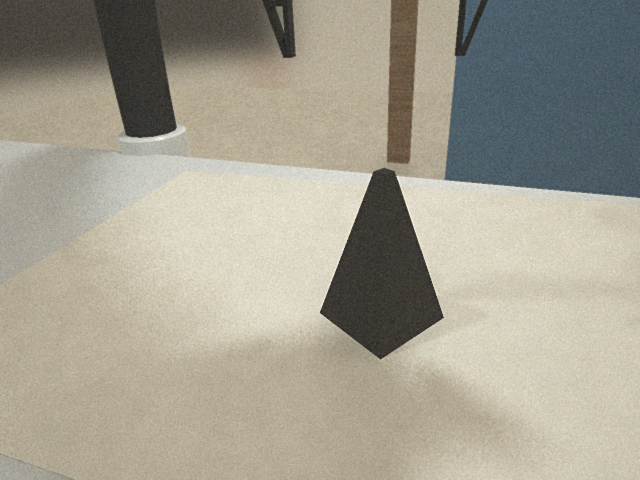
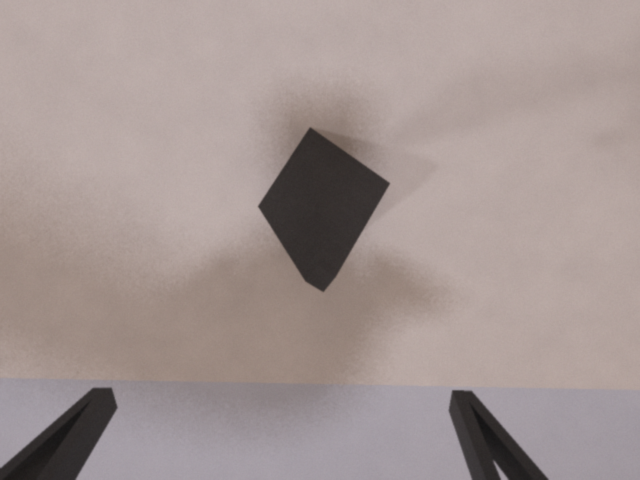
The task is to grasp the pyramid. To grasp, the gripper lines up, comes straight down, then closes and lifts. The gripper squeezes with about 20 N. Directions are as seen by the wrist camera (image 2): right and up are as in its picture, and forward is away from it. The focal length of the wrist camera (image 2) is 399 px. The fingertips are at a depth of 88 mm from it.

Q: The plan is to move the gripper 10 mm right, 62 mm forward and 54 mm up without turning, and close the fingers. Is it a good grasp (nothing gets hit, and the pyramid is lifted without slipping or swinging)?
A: No.

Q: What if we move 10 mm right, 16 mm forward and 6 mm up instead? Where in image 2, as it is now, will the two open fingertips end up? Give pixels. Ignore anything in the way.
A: [184, 350] and [469, 352]

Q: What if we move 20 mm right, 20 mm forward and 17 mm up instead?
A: [224, 306] and [499, 307]

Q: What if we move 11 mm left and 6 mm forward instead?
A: [82, 387] and [395, 389]

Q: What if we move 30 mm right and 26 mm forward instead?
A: [265, 361] and [524, 363]

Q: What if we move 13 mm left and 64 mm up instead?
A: [57, 108] and [391, 107]
